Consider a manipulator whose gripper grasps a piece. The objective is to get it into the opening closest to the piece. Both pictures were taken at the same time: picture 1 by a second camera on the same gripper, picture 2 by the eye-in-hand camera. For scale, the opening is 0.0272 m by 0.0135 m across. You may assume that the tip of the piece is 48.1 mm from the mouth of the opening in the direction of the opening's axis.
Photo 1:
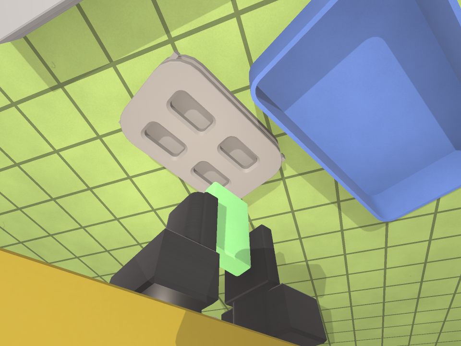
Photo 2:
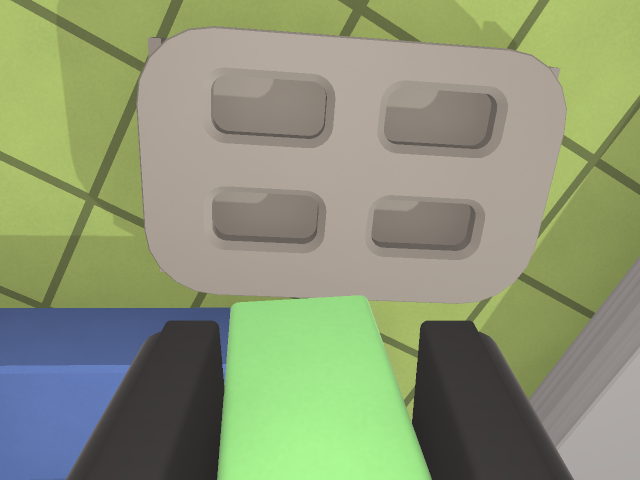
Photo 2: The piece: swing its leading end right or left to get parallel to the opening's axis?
Right
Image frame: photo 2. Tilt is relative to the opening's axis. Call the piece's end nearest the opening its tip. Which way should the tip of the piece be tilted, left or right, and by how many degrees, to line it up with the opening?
Right, 4 degrees
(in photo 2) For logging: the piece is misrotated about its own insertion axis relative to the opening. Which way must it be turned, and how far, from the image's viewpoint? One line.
clockwise 4 degrees
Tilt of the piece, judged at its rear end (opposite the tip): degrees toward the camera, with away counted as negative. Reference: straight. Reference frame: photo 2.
-4°
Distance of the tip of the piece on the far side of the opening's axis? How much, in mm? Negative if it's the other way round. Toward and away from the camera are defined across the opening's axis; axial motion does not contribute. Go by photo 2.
-1
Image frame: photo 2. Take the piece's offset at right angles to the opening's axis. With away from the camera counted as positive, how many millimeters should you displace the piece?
1 mm
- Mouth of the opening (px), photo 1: [238, 155]
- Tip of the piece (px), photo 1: [226, 198]
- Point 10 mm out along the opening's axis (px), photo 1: [238, 163]
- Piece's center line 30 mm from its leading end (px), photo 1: [224, 242]
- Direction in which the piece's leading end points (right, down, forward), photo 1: [0.03, -0.53, 0.85]
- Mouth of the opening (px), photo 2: [265, 220]
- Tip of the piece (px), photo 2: [300, 319]
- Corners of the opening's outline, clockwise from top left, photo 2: [210, 192], [320, 198], [316, 247], [211, 242]
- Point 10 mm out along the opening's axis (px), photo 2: [262, 235]
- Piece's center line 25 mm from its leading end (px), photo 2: [316, 440]
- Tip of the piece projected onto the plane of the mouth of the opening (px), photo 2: [297, 219]
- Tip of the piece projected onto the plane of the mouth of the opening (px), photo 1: [229, 148]
